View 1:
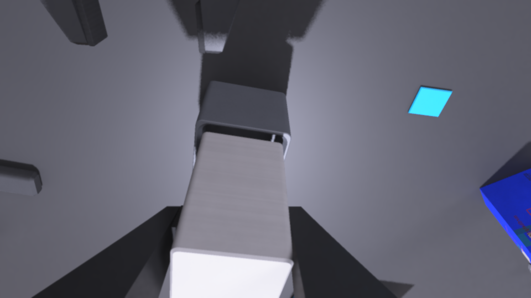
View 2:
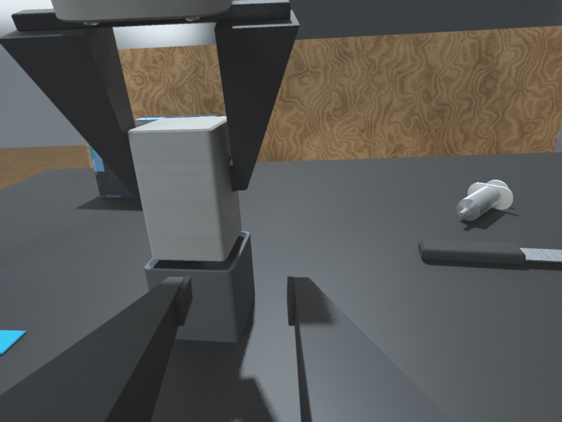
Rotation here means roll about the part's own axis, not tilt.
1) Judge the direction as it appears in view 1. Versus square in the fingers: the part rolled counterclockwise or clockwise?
Clockwise

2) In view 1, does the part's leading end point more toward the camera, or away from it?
Away
